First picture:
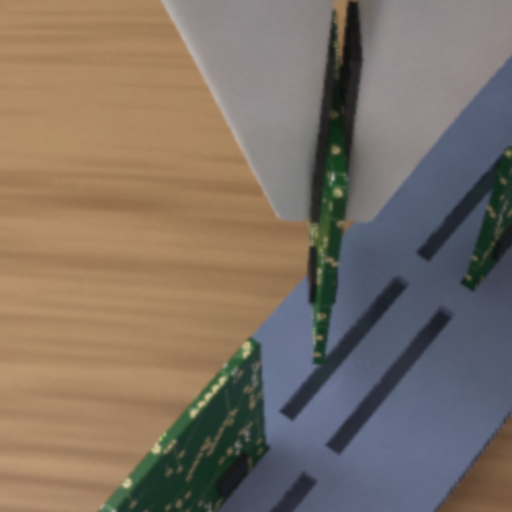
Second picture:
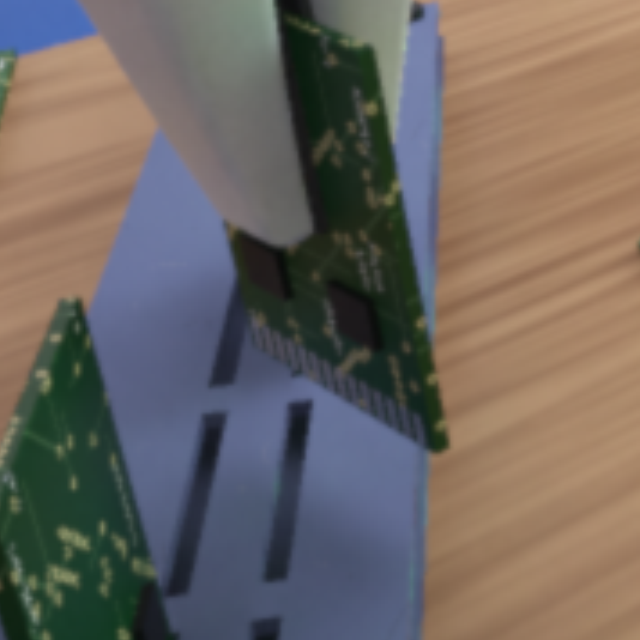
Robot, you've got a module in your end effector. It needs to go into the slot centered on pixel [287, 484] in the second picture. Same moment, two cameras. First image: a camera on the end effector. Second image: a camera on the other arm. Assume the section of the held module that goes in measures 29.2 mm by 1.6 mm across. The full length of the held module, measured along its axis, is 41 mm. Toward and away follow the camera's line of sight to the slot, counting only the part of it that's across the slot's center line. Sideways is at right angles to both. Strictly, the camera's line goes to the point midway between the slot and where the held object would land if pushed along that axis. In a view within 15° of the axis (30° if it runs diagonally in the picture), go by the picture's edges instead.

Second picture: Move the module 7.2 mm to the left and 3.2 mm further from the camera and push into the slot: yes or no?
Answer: No. Swing the module's top 2° further from the camera, pivoting on its leading end. Roll it 39° clockwise, as seen from its top. Then make that move, and push it straight in.

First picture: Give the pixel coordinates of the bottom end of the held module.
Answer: [315, 276]

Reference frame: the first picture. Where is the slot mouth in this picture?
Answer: [346, 345]

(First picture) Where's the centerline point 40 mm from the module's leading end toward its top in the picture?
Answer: [334, 99]

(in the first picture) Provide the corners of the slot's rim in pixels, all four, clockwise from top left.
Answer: [396, 274], [410, 283], [292, 421], [278, 411]

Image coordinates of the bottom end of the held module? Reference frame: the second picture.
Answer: [348, 396]

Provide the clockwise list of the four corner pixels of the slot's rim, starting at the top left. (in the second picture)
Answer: [287, 402], [313, 399], [287, 579], [256, 584]

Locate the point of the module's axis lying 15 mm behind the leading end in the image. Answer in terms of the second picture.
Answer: [319, 263]

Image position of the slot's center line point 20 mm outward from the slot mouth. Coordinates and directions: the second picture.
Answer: [248, 311]

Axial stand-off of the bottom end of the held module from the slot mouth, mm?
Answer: 10.5 mm

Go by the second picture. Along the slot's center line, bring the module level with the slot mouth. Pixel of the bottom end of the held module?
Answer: [365, 484]

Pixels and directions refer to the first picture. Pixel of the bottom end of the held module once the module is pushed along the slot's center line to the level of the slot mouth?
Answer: [314, 309]

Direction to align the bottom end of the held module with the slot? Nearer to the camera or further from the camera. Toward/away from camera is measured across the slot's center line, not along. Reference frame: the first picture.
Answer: Nearer

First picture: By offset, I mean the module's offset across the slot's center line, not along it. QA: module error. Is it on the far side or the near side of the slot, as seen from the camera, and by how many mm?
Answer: Far side, 5.7 mm
